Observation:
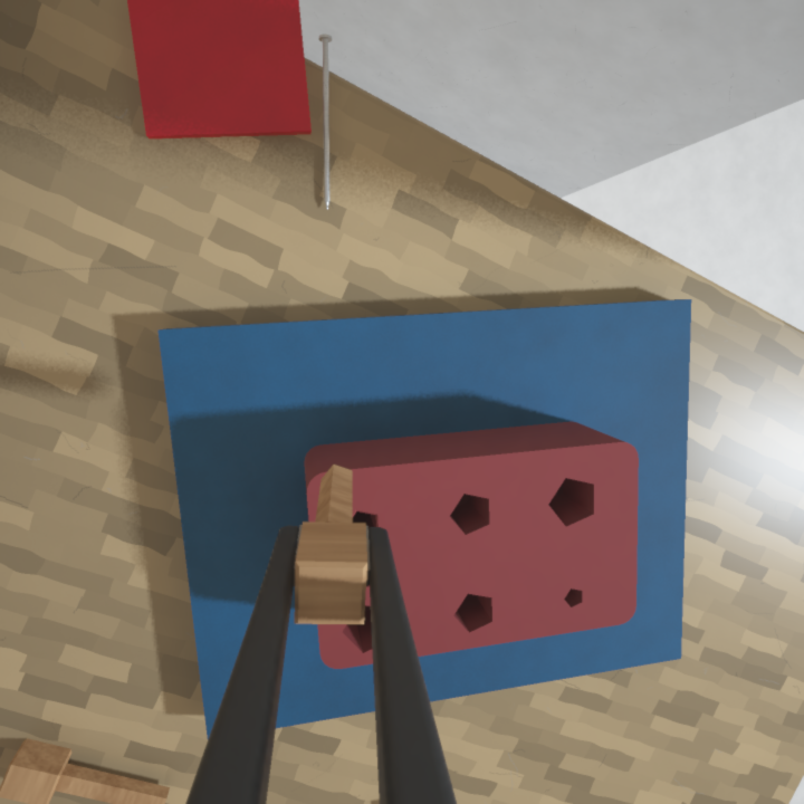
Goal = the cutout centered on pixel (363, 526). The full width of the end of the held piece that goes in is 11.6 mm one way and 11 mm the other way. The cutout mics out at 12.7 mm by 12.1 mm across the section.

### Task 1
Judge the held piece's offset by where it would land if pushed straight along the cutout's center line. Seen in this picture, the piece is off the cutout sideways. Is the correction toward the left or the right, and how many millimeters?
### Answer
Toward the right, 3.8 mm

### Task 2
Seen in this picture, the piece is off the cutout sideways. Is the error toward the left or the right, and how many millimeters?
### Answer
Toward the left, 3.8 mm

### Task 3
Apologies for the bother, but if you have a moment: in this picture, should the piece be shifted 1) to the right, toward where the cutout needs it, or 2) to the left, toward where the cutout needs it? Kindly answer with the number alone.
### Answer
1

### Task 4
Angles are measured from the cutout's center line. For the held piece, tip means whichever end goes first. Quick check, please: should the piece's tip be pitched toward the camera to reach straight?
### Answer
No

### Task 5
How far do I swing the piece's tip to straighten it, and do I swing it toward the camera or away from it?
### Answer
4.0°, away from the camera

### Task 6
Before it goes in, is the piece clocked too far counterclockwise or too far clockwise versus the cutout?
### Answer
clockwise

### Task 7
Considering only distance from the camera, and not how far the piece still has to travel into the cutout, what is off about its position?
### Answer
It is too close to the camera

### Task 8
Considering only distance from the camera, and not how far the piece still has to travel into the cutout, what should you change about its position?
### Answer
Move it farther from the camera

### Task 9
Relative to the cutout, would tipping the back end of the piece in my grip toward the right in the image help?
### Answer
Yes

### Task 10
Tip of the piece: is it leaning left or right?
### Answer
Right.
